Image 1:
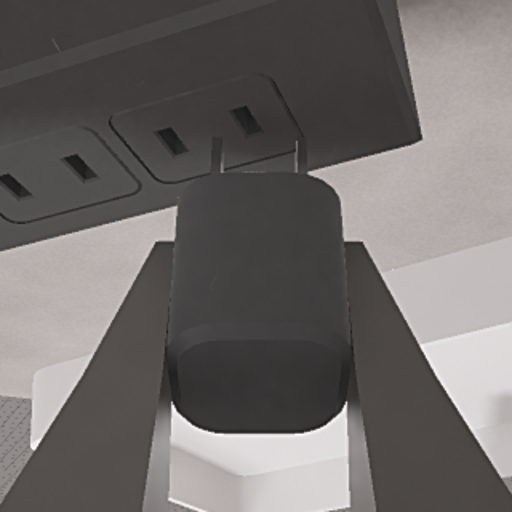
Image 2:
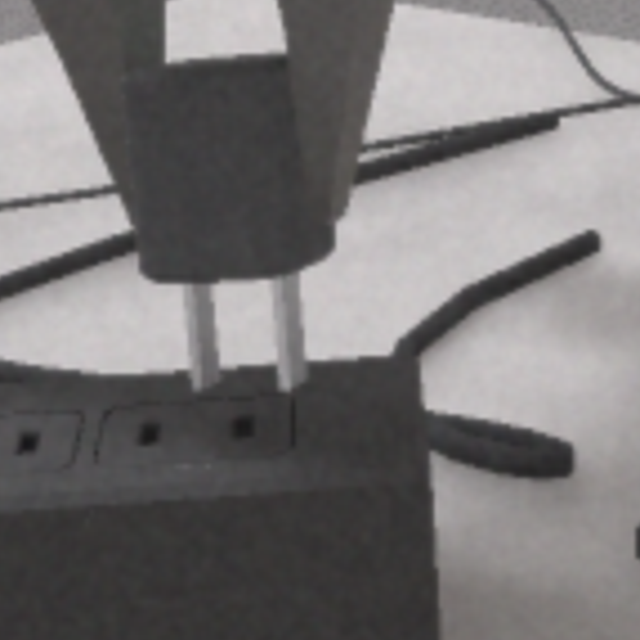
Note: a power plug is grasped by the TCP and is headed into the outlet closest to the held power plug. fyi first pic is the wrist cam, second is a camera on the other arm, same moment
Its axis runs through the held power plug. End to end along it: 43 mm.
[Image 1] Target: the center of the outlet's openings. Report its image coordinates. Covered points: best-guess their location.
(209, 133)
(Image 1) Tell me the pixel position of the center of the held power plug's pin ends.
(259, 150)
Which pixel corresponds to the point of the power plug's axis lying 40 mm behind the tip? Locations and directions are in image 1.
(259, 371)
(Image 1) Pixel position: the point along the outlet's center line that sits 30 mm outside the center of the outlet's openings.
(219, 302)
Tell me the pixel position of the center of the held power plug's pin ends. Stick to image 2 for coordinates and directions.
(250, 387)
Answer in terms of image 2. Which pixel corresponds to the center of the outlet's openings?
(196, 430)
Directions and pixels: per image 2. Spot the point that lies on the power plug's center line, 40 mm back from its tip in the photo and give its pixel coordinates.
(223, 82)
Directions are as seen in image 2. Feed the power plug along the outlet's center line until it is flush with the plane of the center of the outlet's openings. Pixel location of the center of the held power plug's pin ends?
(253, 426)
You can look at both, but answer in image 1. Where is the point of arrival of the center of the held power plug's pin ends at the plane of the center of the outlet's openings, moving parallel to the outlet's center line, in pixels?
(256, 121)
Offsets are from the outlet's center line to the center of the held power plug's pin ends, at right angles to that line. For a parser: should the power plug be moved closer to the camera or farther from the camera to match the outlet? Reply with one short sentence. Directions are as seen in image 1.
It should be moved farther from the camera.
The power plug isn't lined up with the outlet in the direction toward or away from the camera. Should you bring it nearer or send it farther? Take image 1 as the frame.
Farther
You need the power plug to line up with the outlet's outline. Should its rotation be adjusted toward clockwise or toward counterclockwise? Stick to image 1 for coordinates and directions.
It should be adjusted toward counterclockwise.
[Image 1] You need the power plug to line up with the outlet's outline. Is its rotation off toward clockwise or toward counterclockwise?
It's off toward clockwise.
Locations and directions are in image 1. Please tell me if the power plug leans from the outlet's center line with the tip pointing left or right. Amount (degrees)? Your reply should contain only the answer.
right, 3.9 degrees
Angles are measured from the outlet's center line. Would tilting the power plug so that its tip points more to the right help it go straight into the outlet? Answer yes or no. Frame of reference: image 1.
no
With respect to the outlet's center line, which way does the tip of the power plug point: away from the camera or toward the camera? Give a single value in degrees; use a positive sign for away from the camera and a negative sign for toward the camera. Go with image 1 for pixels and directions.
10.5
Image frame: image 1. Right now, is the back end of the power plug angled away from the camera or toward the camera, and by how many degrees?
Toward the camera, 10.5 degrees
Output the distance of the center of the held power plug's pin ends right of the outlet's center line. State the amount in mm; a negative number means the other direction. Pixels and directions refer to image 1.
7.5
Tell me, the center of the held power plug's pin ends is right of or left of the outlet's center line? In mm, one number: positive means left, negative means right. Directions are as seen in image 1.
-7.5
